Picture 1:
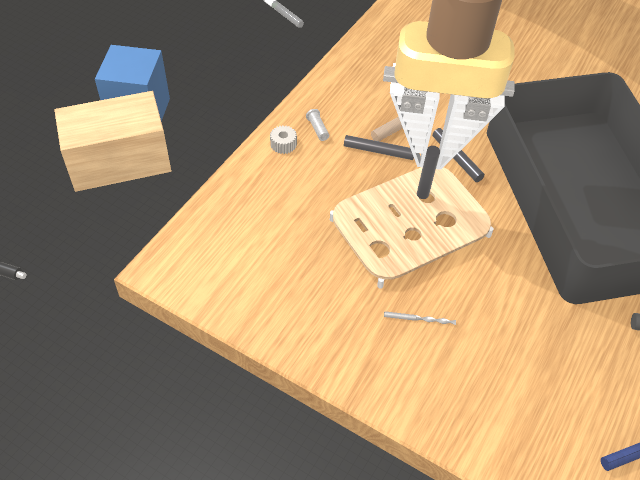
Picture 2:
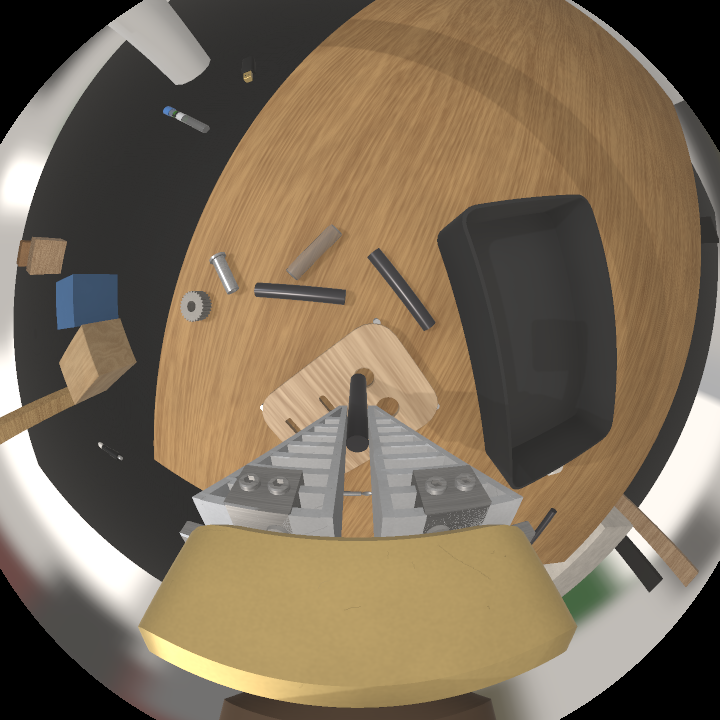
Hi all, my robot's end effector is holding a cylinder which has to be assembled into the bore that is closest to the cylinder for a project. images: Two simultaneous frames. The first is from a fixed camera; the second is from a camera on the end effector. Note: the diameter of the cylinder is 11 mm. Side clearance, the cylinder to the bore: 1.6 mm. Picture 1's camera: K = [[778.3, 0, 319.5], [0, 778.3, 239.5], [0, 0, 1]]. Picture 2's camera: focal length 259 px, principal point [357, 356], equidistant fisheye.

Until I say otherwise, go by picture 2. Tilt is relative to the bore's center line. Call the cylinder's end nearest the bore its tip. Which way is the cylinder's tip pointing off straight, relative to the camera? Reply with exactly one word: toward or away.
toward

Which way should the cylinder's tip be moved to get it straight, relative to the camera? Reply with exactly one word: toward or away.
away

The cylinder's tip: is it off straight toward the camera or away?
Toward, by 10°.

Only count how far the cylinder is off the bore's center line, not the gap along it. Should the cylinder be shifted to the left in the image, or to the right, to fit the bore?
It should be shifted to the right.

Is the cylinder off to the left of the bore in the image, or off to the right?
It's off to the left.
